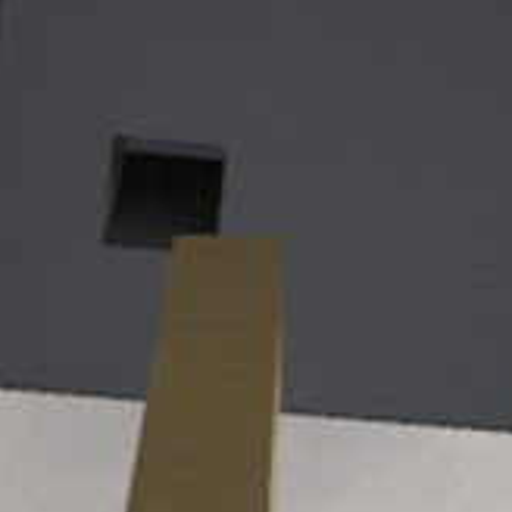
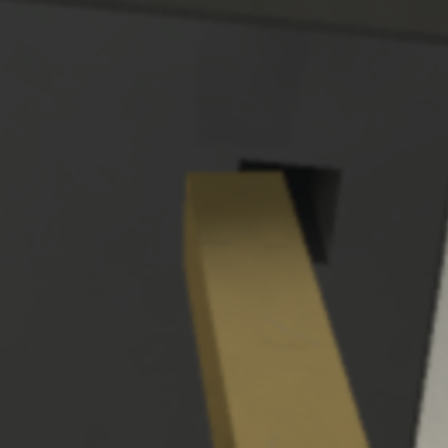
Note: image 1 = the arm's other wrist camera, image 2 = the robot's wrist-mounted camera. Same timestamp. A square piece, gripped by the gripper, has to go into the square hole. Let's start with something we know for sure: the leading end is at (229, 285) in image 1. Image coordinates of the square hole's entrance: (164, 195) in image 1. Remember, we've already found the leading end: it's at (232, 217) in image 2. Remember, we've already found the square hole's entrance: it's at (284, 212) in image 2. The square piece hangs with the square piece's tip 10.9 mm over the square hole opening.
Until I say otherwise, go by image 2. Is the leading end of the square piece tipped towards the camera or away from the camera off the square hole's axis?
away

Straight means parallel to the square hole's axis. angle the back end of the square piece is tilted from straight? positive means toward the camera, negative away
+2.6°

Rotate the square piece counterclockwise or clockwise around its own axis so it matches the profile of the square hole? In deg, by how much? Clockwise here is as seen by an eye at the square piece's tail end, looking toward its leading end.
clockwise, 5.6 degrees

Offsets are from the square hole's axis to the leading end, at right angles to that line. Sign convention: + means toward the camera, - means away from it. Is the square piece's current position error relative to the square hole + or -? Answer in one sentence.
The error is +.

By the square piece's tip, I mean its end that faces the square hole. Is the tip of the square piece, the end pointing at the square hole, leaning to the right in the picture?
No

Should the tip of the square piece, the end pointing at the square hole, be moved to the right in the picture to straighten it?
Yes
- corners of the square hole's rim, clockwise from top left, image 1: (112, 135), (227, 145), (216, 255), (102, 245)
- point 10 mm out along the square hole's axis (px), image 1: (158, 232)
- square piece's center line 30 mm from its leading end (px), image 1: (210, 461)
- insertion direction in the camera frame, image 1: [-0.02, -0.15, 0.99]
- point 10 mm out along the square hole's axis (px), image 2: (293, 256)
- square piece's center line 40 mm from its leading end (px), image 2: (278, 412)
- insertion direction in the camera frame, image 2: [0.00, -0.24, 0.97]
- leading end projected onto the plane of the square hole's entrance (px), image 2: (225, 171)
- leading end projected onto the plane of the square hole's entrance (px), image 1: (232, 241)
